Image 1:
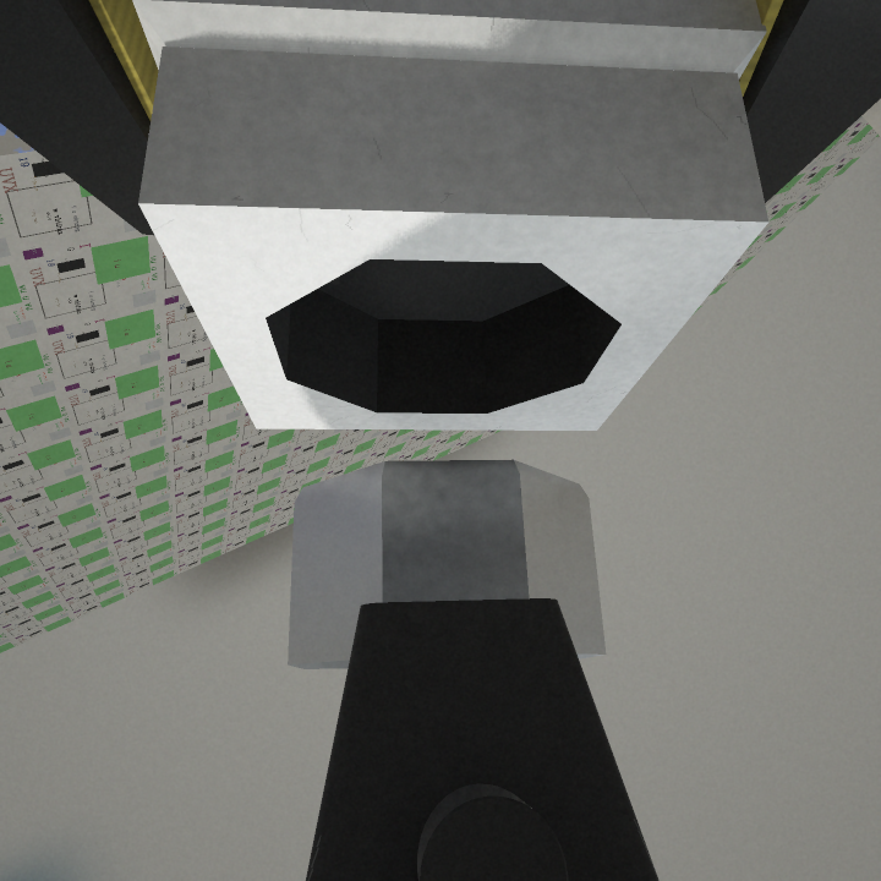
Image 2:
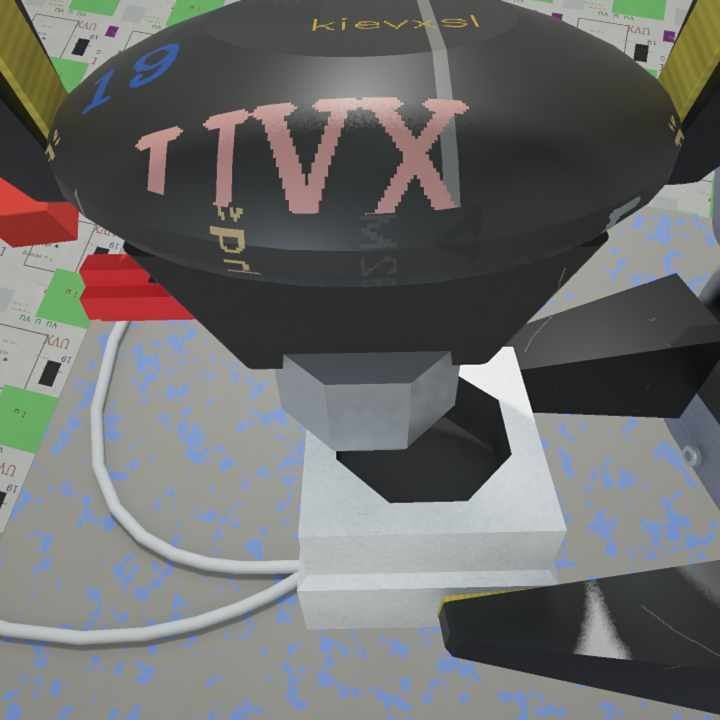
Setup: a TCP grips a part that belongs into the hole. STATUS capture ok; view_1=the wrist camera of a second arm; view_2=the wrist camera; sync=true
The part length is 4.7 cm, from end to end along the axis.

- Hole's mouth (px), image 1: (441, 354)
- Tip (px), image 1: (439, 500)
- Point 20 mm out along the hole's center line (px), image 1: (447, 608)
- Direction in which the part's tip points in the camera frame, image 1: [-0.03, -0.94, 0.34]
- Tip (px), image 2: (367, 386)
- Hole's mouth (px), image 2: (420, 428)
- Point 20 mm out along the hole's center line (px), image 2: (426, 332)
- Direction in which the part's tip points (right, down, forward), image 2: [0.02, 0.71, 0.70]
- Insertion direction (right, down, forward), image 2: [0.03, 0.72, 0.69]
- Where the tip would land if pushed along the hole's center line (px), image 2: (369, 430)
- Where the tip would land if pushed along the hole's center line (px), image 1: (437, 393)
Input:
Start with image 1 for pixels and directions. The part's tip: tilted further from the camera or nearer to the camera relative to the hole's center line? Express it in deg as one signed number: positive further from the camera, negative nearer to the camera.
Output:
0.6
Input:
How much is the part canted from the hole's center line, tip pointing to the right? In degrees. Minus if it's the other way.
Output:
-0.8
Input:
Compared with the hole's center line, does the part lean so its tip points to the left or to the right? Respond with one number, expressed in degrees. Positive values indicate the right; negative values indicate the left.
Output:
-0.8
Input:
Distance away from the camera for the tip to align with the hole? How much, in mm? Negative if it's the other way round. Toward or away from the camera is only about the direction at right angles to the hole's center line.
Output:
-8.0
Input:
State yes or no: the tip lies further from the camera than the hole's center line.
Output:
Yes
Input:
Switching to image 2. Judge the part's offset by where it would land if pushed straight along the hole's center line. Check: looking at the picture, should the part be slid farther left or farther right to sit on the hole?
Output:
Farther right
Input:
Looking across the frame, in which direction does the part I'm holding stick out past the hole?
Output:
To the left.
